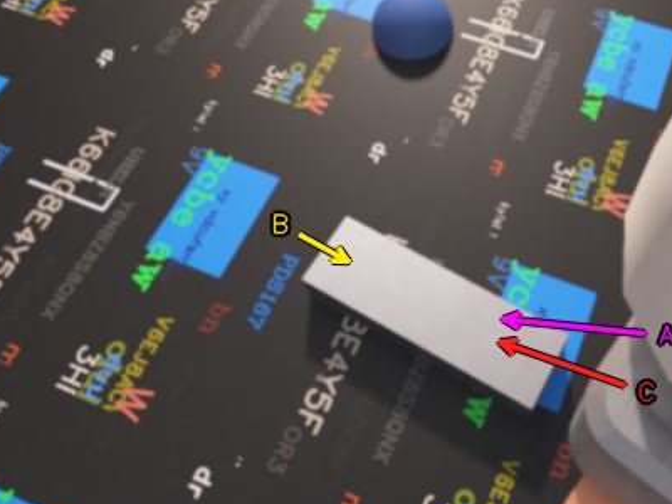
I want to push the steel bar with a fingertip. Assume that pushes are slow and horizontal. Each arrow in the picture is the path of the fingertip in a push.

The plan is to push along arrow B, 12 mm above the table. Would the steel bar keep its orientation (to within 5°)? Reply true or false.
true
